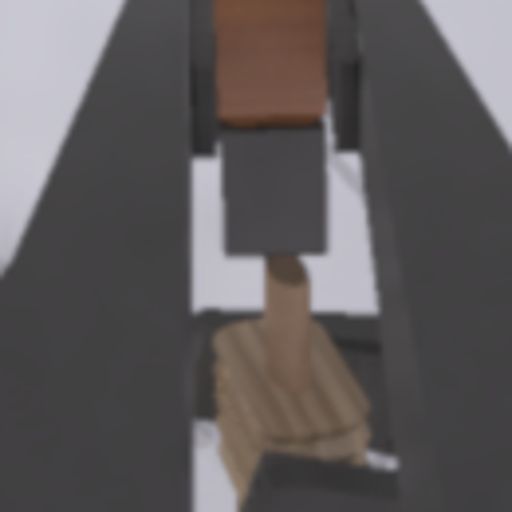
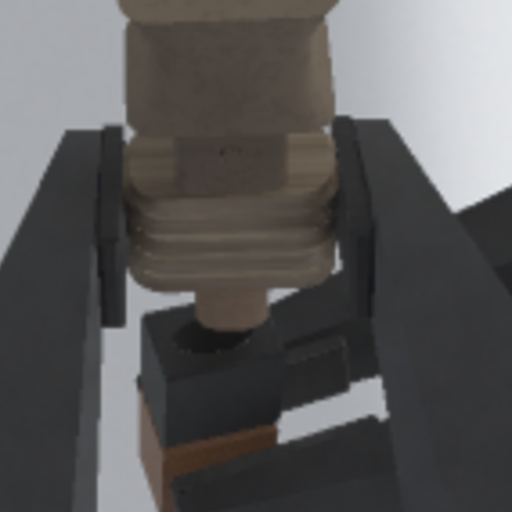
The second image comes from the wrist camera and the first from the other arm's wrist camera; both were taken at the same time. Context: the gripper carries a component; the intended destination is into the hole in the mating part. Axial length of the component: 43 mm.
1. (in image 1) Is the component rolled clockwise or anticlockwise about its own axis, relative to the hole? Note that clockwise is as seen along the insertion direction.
clockwise

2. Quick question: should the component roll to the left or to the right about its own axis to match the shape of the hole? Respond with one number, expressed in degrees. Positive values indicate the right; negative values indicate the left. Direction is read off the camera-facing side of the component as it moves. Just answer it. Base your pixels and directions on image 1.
-14.8

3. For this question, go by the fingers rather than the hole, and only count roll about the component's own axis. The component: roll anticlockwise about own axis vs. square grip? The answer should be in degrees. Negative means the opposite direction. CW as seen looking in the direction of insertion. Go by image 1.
0.0

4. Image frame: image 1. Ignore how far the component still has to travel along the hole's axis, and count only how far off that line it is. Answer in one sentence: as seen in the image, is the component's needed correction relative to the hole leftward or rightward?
Its needed correction is leftward.

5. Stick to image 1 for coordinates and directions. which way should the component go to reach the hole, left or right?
left

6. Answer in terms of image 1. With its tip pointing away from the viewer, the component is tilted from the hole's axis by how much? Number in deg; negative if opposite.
-3.5

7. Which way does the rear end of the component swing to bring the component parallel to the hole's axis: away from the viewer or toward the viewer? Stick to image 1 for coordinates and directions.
toward

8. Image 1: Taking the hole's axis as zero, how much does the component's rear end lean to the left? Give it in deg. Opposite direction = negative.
0.1

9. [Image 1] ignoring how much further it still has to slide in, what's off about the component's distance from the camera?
it's too close

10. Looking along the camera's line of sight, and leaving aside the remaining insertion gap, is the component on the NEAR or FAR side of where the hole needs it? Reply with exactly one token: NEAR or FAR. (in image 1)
NEAR
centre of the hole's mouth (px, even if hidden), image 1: [274, 227]
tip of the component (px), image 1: [286, 267]
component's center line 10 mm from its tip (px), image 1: [289, 377]
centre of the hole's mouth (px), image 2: [214, 332]
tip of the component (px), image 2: [232, 316]
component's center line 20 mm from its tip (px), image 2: [230, 167]
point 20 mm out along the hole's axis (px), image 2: [224, 183]
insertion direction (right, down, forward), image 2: [-0.04, 0.68, 0.73]
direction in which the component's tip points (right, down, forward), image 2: [0.02, 0.67, 0.74]
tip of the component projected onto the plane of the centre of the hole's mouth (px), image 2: [231, 336]
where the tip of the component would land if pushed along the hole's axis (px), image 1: [285, 234]
